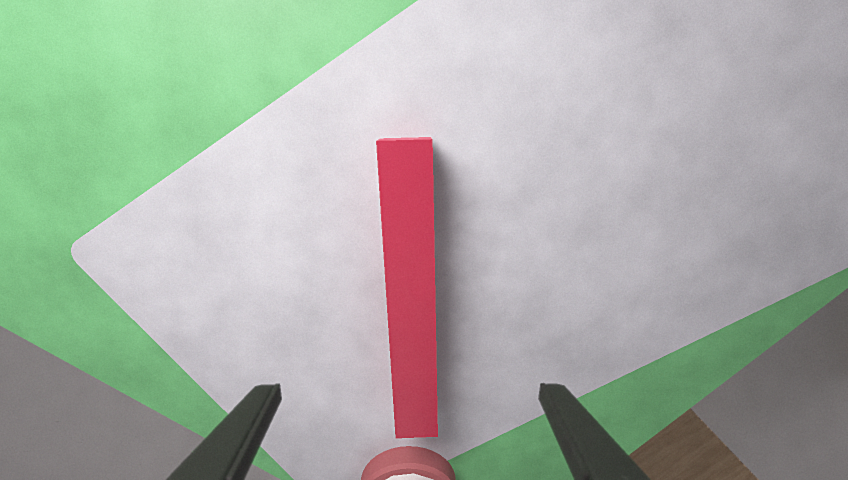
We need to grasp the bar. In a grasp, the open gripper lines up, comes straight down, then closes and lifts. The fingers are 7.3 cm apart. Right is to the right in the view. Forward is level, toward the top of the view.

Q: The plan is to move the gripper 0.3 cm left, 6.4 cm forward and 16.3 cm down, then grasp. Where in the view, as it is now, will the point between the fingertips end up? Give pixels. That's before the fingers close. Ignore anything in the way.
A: (408, 134)

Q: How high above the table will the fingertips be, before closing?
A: 0.8 cm

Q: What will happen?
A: A finger catches its edge, and pushes it aside.

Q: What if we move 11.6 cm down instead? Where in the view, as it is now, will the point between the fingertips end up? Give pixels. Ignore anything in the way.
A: (412, 250)

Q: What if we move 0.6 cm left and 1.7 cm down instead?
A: (394, 354)
